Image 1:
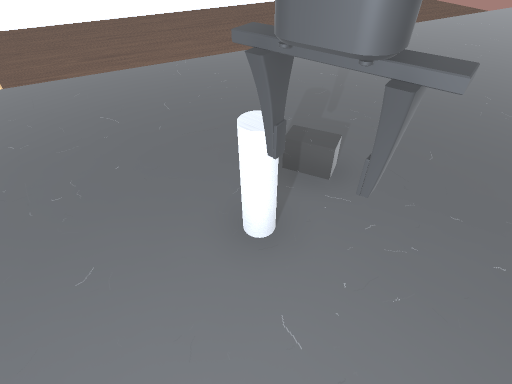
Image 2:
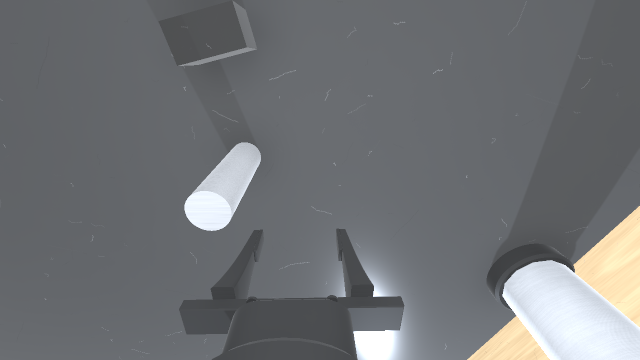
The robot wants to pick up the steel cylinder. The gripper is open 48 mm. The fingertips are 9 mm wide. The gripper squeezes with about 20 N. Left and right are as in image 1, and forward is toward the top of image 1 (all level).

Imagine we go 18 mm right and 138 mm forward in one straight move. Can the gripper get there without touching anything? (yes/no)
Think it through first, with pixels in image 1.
Path of the gripper's tip: (317, 171) to (313, 74)
Height above the table: 99 mm to 99 mm
After 22 mm, a finger hits the steel cylinder at (275, 127).
Answer: no
